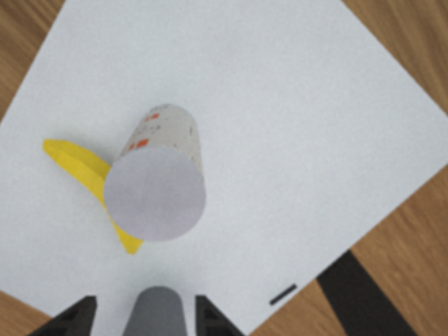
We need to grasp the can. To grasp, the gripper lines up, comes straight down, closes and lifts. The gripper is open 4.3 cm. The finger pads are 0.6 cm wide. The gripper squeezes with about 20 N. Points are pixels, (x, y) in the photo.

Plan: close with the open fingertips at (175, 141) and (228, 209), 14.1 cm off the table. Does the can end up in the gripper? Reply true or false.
false
